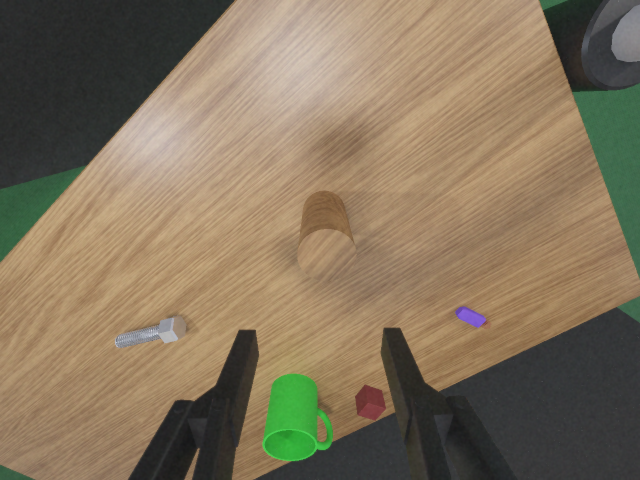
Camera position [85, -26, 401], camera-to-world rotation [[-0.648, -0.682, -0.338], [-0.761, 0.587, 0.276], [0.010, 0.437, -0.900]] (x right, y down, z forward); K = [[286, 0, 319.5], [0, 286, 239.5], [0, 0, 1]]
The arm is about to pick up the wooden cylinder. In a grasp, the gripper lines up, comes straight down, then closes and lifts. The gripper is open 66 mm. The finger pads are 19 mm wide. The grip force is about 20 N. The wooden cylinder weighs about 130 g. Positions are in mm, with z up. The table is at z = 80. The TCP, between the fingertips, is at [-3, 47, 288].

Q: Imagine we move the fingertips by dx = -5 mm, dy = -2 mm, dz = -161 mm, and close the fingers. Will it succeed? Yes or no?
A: Yes

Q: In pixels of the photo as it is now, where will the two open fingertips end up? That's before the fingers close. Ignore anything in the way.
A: [291, 227] and [354, 226]

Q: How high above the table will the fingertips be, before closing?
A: 48 mm

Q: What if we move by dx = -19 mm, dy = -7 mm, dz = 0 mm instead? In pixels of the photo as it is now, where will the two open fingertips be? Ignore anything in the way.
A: [291, 355] and [412, 353]

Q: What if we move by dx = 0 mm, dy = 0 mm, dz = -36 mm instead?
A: [268, 300] and [370, 298]
